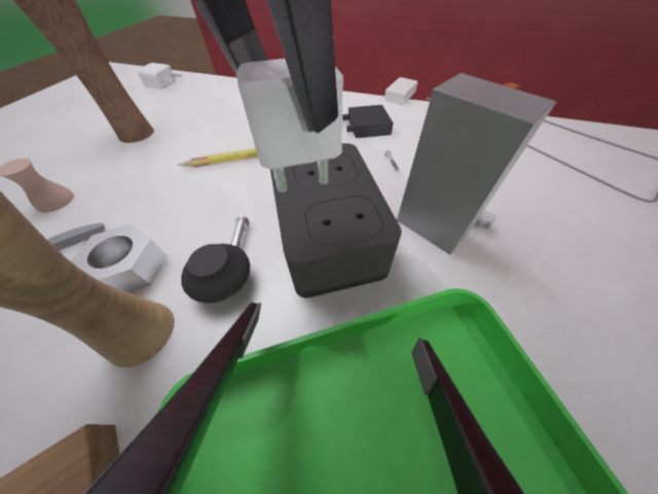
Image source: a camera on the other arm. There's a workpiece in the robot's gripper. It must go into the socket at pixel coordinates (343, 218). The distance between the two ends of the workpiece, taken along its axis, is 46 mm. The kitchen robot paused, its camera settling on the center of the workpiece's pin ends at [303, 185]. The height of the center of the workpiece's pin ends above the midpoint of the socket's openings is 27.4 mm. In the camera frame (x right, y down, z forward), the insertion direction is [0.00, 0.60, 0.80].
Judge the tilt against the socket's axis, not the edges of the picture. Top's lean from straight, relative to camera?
2° away from the camera.
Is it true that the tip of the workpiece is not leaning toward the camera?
No
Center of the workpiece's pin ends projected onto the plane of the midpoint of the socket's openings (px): [309, 225]
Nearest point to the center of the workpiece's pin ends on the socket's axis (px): [344, 179]
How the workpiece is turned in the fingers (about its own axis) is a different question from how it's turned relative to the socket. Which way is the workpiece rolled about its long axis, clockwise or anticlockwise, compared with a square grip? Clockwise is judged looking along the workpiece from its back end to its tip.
Clockwise
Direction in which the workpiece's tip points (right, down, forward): [0.01, 0.63, 0.78]
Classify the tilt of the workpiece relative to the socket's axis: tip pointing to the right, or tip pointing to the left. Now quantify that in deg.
0°
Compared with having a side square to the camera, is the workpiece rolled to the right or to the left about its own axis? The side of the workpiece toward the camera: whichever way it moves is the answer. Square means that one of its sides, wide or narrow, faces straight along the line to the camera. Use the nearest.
Right
